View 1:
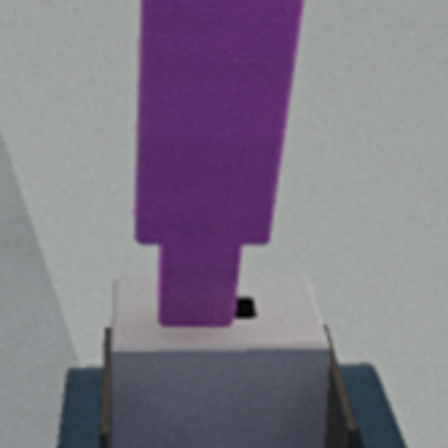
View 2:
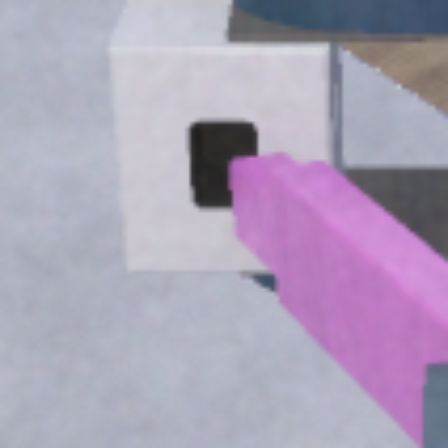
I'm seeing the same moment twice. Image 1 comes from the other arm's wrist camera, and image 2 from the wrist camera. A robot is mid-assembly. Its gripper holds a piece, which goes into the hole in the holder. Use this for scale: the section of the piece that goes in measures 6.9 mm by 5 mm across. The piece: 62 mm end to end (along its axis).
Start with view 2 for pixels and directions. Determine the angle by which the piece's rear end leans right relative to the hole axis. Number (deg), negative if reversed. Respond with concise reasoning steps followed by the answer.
Tip at (260, 195)
30 mm back along its center line: (404, 327)
If it were straight, that would be at (230, 359)
The difference has a component of 164.4 px right
At about 14.46 px/mm, that's 164.4 / 14.46 = 11.4 mm
Its rear end leans asin(11.4 / 30) = 22° that way, so its tip points left
=> 22
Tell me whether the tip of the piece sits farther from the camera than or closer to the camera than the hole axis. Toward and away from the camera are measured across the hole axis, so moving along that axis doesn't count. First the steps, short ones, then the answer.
View 2: tip at (260, 195), hole at (224, 165)
View 1: tip at (194, 308), hole at (215, 307)
Let g be the gap along the axis, d the offset away from view 2's camera, and s the offset to the right in view 2
s ≈ 3.3 mm
In view 2 it looks 1.6 mm out along the axis: 0.37 g + 0.93 d - 0.02 s = 1.6
In view 1 it looks -0.1 mm out along the axis: 0.93 g + 0.07 d - 0.37 s = -0.1
Solving: g = 1.1 mm, d = 1.4 mm
=> Farther
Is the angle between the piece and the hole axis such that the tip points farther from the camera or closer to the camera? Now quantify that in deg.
Farther, 8°
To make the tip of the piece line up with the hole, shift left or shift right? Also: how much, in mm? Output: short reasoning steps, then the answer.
Tip at (260, 195), hole at (224, 165)
Gap along the axis ≈ 1.2 mm
Pushed straight in, it lands at (261, 189)
Its miss has a component of 41.3 px right
Scale that way ≈ 12.41 px/mm
Offset = 41.3 / 12.41 = 3.3 mm
=> Left, 3.3 mm
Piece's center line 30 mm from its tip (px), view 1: (219, 19)
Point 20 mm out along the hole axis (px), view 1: (218, 90)
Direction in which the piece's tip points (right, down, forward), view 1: [-0.03, 0.60, 0.80]
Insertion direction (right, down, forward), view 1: [0.01, 0.87, 0.49]
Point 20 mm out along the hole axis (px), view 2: (201, 265)
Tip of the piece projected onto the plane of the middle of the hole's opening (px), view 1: (194, 320)
